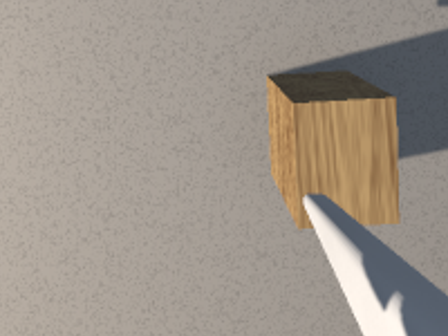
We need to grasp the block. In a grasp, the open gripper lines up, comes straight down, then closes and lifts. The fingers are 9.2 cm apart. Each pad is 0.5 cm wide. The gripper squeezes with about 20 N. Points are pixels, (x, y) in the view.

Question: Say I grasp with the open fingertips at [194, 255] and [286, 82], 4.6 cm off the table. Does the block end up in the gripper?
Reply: No
